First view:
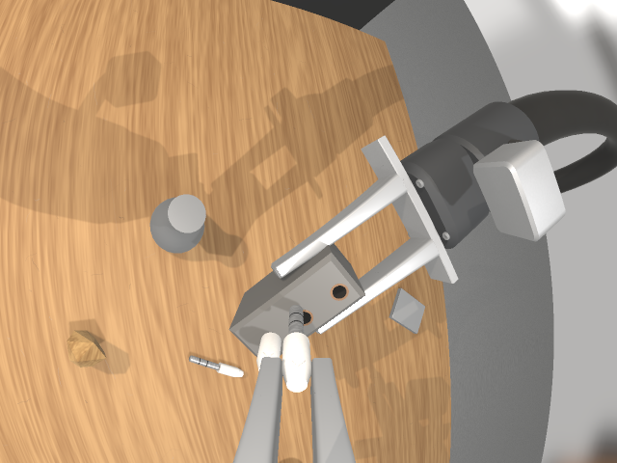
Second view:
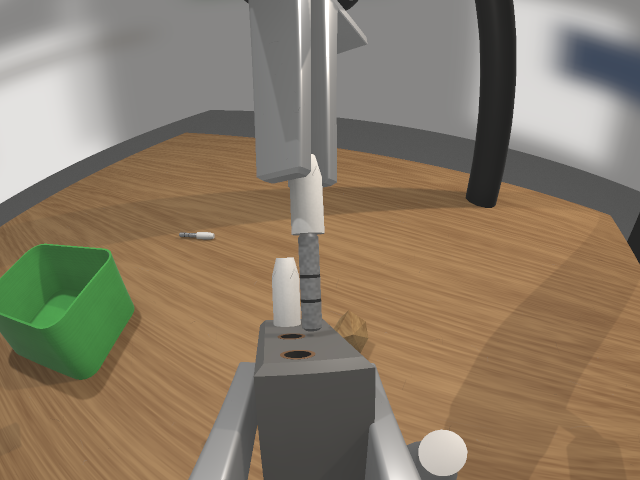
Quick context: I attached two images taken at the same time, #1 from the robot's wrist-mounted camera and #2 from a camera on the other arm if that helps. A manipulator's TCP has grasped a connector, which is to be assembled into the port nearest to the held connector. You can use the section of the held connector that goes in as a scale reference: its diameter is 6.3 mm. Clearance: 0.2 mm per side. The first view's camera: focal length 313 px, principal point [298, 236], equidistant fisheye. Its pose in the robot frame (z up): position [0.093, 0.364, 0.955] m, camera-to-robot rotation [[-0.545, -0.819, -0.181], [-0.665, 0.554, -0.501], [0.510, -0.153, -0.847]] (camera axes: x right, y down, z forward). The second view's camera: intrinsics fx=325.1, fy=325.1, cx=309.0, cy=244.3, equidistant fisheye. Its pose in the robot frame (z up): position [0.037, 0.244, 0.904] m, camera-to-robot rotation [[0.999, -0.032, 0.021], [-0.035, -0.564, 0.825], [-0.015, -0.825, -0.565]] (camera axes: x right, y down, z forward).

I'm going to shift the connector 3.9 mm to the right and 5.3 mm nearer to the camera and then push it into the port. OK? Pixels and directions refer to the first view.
No. That move goes the wrong way. Move the connector 3.9 mm to the right and 5.3 mm further from the camera. Then push it straight in.
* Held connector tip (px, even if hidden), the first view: [296, 309]
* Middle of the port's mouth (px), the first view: [304, 317]
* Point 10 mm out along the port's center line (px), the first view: [304, 327]
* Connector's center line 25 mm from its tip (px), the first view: [296, 337]
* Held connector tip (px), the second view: [312, 329]
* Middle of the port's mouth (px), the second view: [291, 336]
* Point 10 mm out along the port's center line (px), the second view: [290, 305]
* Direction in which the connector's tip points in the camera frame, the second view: [0.04, 1.00, -0.05]
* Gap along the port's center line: 1.8 mm
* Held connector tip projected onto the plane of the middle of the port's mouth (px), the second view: [312, 335]
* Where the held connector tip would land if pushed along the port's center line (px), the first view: [296, 308]
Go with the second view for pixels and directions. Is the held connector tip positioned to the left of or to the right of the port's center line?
Right
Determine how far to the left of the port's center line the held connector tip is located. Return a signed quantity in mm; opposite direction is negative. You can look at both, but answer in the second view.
-6.6
